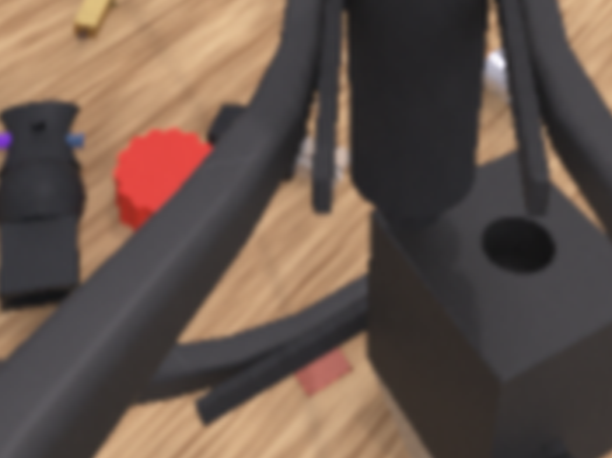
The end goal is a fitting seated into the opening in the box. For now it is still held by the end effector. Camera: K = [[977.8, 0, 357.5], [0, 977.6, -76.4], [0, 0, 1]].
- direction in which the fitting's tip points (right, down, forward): [0.00, 0.84, 0.54]
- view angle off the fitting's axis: 42°
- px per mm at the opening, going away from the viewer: 6.6
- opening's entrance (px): (518, 244)
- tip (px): (410, 207)

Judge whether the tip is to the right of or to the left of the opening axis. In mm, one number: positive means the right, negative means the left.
-13.0

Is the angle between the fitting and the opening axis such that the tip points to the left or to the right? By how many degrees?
0°
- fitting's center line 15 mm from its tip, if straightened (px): (415, 109)
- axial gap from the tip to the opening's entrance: 2.4 mm
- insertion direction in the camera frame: [-0.01, 0.87, 0.50]
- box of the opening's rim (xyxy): [480, 216, 556, 274]
